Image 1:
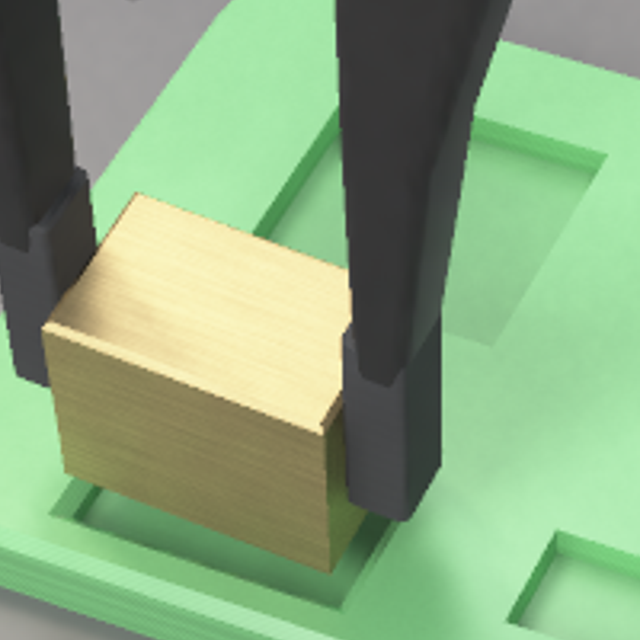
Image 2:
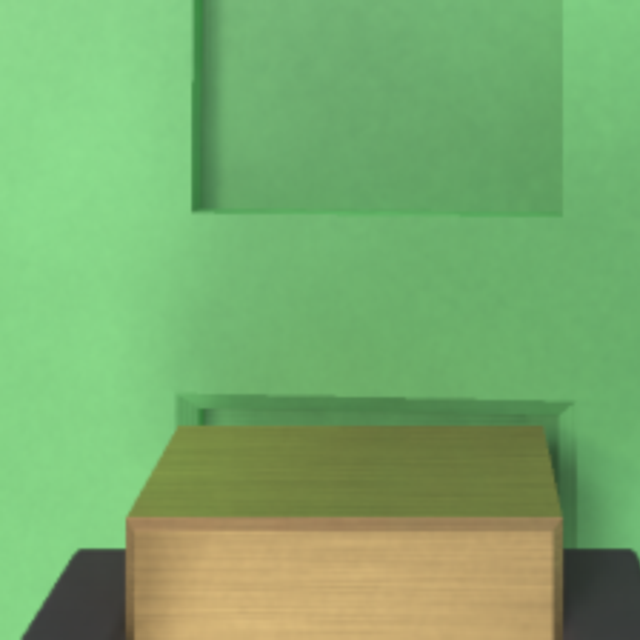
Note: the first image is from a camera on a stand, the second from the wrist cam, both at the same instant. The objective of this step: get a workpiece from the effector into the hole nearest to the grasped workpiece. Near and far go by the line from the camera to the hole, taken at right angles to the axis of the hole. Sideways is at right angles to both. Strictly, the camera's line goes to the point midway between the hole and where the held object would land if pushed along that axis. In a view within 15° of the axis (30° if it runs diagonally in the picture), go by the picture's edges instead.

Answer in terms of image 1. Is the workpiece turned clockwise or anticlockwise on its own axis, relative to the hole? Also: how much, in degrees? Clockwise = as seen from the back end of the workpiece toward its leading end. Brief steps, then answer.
Across its leading end, its midline runs from (116, 411) to (365, 506)
Matched to the hole, that would run from (116, 411) to (365, 506)
So it's rolled about 0°
Answer: 0°
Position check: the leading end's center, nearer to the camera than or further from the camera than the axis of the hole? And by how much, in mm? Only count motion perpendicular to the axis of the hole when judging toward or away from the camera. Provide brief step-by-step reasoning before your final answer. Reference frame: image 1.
Image 1: leading end at (240, 459), hole at (247, 482)
Image 2: leading end at (361, 540), hole at (374, 537)
Let g be the gap along the axis, d the offset away from image 1's camera, and s the offset to the right in image 1
s ≈ -0.4 mm
In image 1 it looks 3.0 mm out along the axis: 0.66 g + 0.75 d = 3.0
In image 2 it looks 0.7 mm out along the axis: 0.32 g - 0.53 d - 0.79 s = 0.7
Solving: g = 3.2 mm, d = 1.2 mm
Answer: 1.2 mm further
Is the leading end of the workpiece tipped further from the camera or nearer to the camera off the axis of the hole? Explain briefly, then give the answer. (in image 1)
Leading end at (240, 459)
20 mm back along its center line: (231, 355)
If it were straight, that would be at (220, 347)
The difference has a component of 9.0 px nearer to the camera
At about 6.26 px/mm, that's 9.0 / 6.26 = 1.4 mm
Its back end leans asin(1.4 / 20) = 4° that way, so its leading end points further from the camera
Answer: Further
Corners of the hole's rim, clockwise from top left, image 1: (160, 373), (423, 457), (338, 598), (68, 508)
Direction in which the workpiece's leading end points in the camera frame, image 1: [-0.06, 0.52, 0.85]
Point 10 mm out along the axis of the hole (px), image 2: (361, 570)
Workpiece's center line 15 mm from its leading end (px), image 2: (352, 597)
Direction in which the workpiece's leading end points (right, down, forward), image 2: [0.00, 0.00, 1.00]
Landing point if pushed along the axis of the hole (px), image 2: (365, 530)
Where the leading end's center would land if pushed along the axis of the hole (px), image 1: (243, 476)
